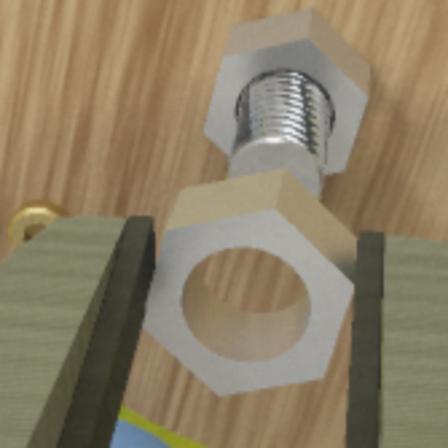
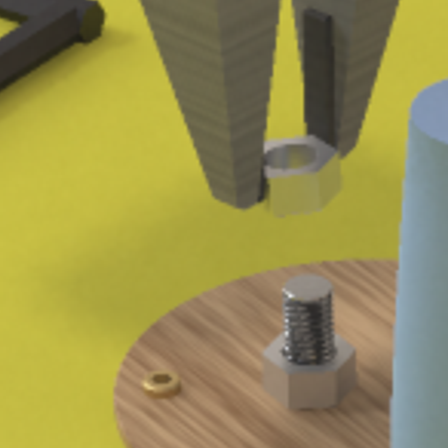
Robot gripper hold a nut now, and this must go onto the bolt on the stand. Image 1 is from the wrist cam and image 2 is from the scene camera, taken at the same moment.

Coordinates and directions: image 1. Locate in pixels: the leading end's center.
[257, 259]
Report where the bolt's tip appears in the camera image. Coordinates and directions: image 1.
[274, 182]
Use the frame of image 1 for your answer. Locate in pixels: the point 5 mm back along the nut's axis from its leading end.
[249, 293]
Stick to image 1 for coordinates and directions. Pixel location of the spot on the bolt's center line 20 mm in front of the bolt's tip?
[251, 326]
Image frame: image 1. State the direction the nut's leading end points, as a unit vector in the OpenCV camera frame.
[0.09, -0.47, 0.88]
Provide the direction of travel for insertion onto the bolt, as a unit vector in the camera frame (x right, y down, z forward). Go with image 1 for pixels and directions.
[0.07, -0.55, 0.83]
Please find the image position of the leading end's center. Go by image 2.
[295, 196]
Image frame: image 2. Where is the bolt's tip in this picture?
[307, 286]
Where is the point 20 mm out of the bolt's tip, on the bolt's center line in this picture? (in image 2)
[305, 173]
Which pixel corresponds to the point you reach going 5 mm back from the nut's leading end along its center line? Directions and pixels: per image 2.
[291, 167]
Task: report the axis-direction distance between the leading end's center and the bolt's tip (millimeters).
15
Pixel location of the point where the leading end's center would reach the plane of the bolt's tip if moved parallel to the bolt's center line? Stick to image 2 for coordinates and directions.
[296, 281]
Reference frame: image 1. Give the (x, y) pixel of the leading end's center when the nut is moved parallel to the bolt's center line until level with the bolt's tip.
[274, 156]
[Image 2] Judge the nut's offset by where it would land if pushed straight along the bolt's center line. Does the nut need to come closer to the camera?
Yes.
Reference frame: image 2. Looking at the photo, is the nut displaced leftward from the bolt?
Yes
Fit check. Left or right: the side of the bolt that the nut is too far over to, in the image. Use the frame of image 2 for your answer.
Left
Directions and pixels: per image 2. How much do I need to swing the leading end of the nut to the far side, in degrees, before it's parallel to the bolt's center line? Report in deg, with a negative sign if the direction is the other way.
2
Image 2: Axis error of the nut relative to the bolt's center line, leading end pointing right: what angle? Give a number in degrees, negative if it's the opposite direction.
5
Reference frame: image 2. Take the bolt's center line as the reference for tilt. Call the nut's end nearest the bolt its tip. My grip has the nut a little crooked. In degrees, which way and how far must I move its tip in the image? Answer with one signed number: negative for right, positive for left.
5°
